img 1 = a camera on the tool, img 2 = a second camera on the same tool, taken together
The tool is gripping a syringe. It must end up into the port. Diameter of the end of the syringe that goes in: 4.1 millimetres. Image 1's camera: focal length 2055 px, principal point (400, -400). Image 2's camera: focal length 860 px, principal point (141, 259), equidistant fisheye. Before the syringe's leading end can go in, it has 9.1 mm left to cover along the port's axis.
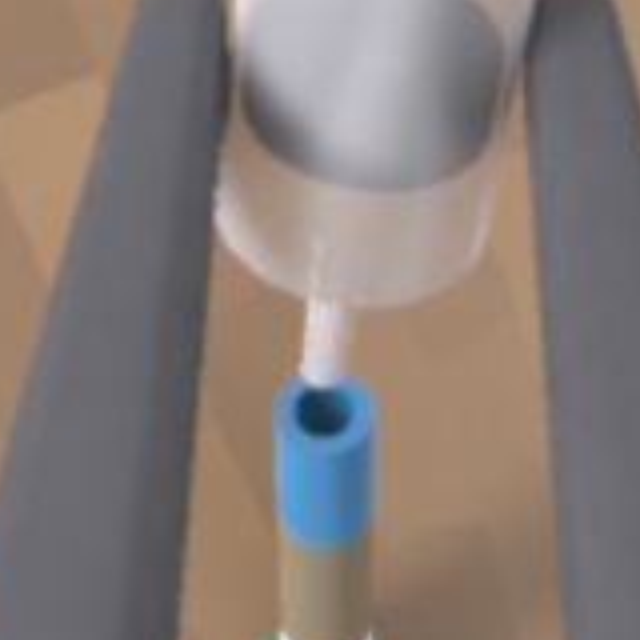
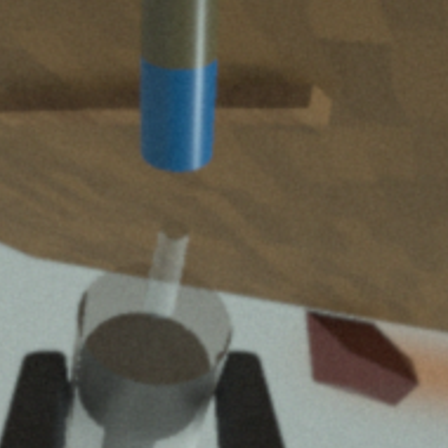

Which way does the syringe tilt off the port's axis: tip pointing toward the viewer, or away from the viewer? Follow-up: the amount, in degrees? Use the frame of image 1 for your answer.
Toward, 8°
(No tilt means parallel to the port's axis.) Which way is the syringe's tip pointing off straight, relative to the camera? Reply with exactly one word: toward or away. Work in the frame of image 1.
toward
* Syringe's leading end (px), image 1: (322, 372)
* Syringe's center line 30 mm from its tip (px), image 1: (371, 73)
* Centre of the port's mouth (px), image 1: (324, 410)
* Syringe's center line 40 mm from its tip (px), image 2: (135, 411)
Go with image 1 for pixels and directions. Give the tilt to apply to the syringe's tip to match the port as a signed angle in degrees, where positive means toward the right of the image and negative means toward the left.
+7°
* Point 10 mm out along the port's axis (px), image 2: (174, 221)
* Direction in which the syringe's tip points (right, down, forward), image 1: [-0.14, 0.90, 0.42]
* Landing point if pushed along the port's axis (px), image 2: (176, 165)
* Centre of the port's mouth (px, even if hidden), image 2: (176, 152)
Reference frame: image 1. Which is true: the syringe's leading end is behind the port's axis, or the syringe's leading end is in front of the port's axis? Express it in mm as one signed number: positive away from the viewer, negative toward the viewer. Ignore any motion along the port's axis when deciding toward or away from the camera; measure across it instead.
-3
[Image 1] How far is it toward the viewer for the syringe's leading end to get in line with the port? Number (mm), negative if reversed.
-3
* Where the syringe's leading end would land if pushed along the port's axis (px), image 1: (323, 441)
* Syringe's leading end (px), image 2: (174, 229)
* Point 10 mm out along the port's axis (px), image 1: (323, 334)
